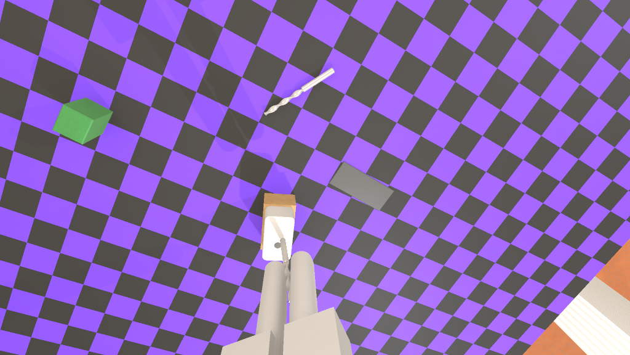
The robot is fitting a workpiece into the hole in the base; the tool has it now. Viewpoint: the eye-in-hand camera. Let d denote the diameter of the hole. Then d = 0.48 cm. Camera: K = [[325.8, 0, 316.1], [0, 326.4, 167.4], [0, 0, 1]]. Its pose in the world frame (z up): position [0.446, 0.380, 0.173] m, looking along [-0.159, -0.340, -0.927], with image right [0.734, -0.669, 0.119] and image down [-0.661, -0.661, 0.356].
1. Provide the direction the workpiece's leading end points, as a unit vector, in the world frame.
[-0.02, 0.07, -1.00]

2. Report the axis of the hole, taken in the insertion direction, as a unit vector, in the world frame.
[0.00, 0.00, -1.00]

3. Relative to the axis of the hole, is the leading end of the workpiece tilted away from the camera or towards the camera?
Towards

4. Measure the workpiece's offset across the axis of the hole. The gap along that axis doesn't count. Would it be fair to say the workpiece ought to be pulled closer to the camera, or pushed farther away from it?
pushed

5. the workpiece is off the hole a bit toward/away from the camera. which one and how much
toward, 5 mm

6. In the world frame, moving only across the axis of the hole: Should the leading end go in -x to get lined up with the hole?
Yes

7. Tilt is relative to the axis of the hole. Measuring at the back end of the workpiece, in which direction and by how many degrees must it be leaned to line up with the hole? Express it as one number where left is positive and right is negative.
+4°

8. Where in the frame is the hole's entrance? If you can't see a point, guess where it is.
(277, 245)

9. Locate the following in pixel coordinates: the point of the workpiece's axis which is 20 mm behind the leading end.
(285, 259)

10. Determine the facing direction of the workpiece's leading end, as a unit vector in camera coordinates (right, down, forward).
[-0.18, -0.38, 0.91]

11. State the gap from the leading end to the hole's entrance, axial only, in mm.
1 mm

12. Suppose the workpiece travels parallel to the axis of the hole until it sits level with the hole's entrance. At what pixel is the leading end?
(282, 238)

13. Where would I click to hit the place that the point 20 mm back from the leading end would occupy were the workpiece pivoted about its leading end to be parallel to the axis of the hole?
(283, 258)

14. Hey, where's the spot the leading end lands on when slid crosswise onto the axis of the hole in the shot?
(277, 246)

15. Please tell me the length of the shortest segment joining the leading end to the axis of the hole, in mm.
6 mm
